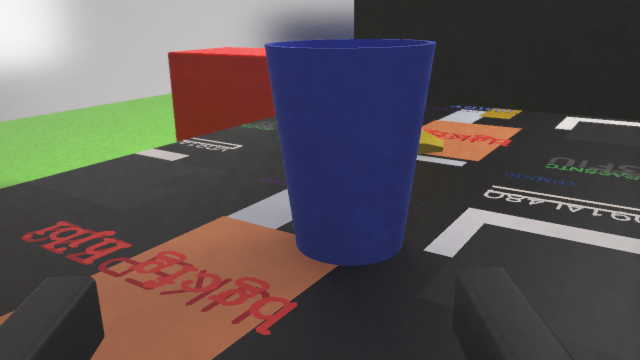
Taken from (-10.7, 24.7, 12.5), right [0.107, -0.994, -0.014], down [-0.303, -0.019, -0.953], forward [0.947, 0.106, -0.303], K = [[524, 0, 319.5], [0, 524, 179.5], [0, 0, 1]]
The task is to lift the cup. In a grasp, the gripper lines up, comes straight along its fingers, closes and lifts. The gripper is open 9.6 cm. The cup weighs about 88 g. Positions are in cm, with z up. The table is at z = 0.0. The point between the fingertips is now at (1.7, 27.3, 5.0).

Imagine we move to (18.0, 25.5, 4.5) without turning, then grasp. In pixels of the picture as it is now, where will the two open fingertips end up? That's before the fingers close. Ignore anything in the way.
(276, 164) and (445, 160)

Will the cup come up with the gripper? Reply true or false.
true

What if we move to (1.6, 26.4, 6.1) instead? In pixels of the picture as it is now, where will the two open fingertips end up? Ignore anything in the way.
(126, 276) and (492, 267)
